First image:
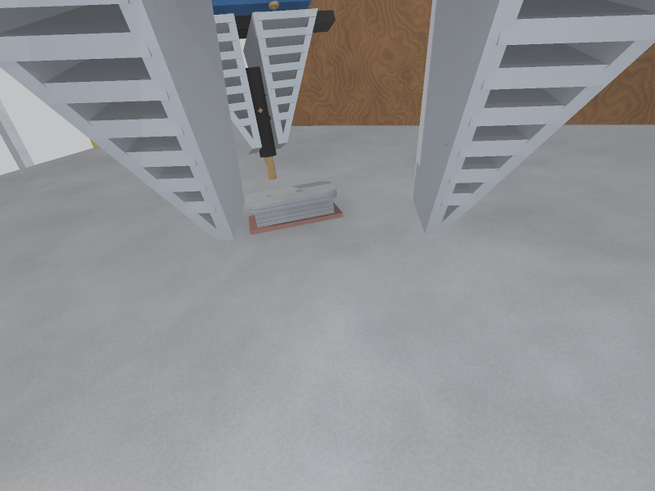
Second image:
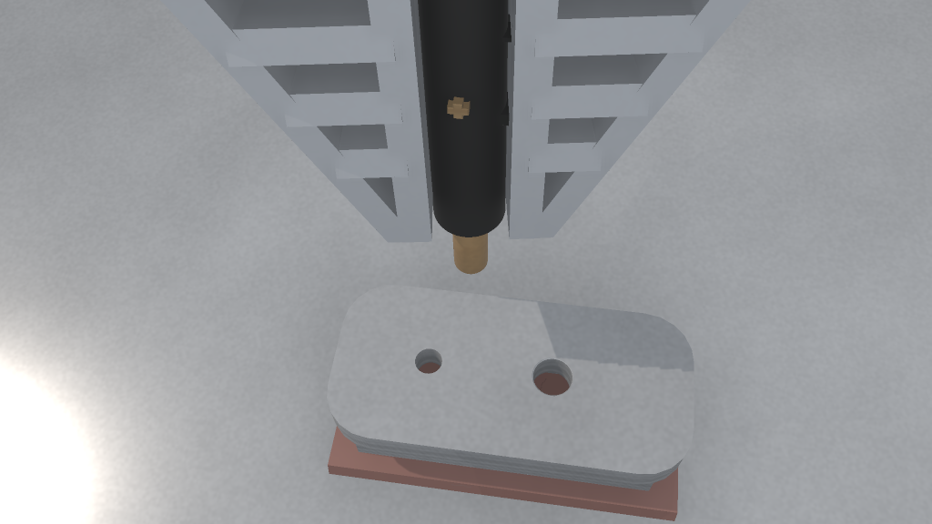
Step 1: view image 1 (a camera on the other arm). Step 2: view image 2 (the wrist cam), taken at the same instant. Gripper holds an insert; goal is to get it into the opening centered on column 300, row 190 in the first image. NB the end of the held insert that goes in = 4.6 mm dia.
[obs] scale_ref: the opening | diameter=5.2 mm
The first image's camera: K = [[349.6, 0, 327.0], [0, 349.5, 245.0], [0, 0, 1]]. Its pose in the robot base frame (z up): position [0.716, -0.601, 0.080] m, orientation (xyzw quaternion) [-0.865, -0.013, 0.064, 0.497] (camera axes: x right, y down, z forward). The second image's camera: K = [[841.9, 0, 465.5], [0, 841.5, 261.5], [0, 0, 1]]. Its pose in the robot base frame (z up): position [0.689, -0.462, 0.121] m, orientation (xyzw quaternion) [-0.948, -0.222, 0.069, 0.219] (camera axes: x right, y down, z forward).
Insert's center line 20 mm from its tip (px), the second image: (468, 171)
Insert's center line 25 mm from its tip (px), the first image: (264, 132)
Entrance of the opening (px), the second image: (552, 376)
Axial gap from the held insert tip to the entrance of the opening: 5.6 mm
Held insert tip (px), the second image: (471, 260)
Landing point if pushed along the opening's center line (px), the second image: (471, 280)
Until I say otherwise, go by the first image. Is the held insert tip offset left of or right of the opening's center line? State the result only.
Left
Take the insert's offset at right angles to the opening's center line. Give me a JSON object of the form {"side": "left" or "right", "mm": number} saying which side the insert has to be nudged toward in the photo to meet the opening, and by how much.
{"side": "right", "mm": 13.8}
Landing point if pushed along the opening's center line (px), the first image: (274, 188)
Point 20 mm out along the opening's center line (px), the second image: (564, 305)
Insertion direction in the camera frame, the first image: [0.12, 0.90, 0.42]
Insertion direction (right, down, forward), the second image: [0.02, 0.52, 0.85]
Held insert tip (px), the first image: (272, 178)
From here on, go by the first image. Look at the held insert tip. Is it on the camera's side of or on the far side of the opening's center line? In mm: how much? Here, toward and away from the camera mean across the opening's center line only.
12.1 mm to the far side
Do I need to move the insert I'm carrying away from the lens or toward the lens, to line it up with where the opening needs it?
I need to move it toward the lens.
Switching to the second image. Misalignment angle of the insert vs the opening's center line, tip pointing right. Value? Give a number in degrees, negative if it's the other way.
0
